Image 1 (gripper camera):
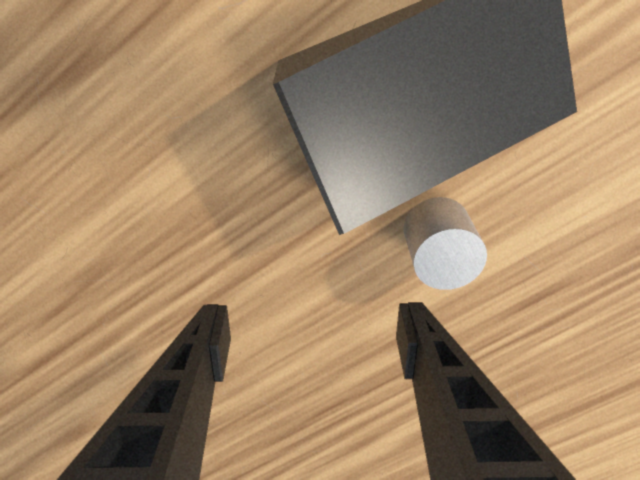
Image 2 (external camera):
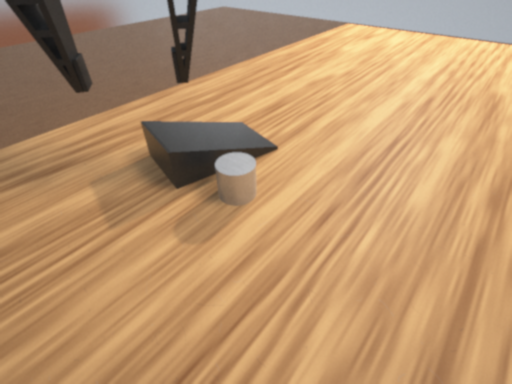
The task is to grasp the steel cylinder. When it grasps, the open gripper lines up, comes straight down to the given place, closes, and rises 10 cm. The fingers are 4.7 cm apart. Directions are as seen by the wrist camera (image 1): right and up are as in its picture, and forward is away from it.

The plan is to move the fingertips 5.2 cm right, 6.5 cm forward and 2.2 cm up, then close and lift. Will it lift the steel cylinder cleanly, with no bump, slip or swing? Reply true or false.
true

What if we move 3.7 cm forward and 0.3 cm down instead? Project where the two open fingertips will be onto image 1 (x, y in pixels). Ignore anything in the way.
(247, 312) and (381, 311)

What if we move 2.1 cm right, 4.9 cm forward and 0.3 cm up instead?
(307, 292) and (433, 291)

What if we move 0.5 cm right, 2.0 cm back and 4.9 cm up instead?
(236, 132) and (431, 131)
